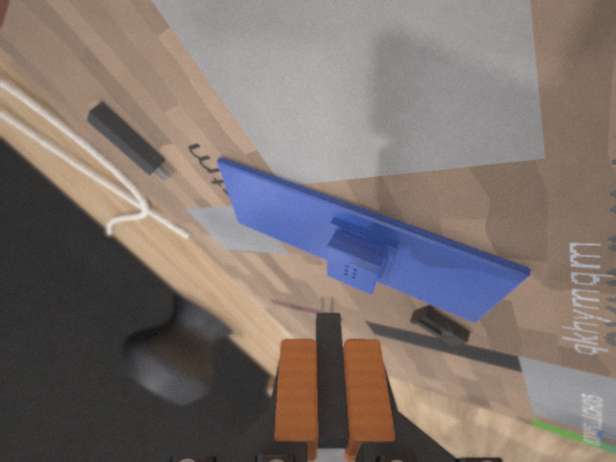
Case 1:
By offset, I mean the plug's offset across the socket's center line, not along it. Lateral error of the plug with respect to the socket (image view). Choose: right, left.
Left
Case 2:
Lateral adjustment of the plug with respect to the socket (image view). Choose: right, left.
Right
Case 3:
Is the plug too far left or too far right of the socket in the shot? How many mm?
Left, 2 mm
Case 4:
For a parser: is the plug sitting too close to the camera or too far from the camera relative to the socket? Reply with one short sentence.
It is too close to the camera.
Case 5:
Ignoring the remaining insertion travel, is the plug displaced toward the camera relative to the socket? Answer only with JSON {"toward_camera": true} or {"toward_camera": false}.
{"toward_camera": true}
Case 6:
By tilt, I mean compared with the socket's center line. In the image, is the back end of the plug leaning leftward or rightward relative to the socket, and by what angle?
Rightward, 25°
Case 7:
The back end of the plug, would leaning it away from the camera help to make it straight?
Yes
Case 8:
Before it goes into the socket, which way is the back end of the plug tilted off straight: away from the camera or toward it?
The back end is tilted 16° toward the camera.
